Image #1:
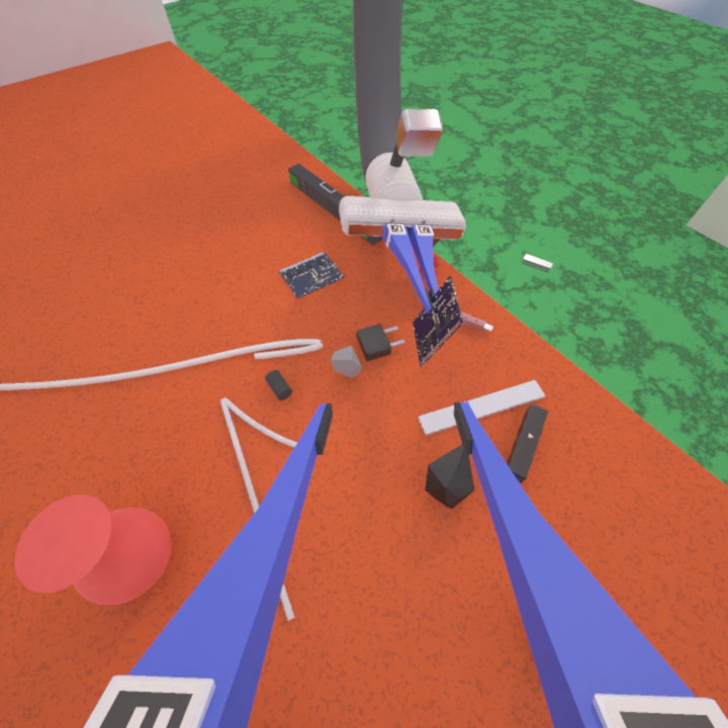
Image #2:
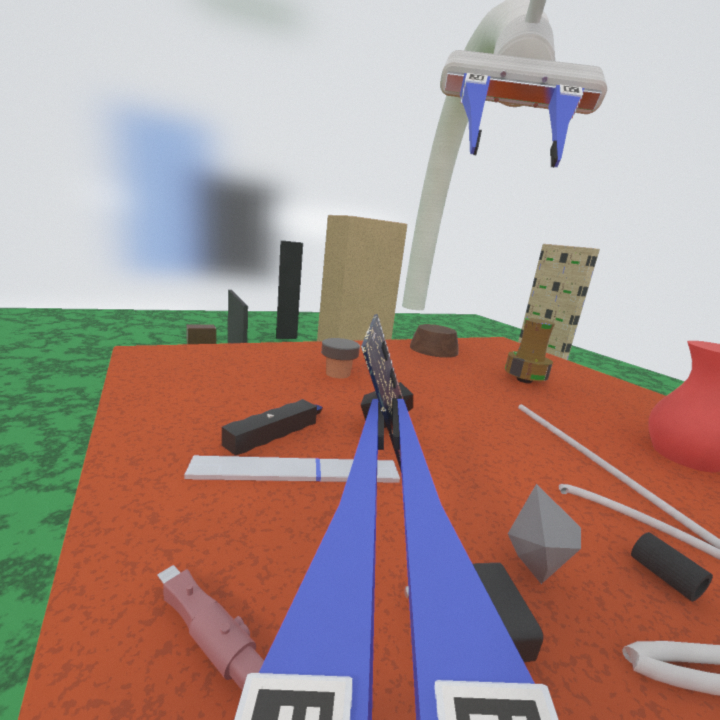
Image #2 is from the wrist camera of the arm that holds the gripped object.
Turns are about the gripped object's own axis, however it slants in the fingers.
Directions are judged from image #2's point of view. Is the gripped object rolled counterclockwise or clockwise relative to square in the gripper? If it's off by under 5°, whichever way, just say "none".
Counterclockwise
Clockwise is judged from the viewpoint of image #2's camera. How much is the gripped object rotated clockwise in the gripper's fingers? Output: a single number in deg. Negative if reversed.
-15
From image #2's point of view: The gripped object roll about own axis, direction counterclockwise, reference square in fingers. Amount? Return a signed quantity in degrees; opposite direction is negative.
+15
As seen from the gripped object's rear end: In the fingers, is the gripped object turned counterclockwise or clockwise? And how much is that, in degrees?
Counterclockwise, 15°
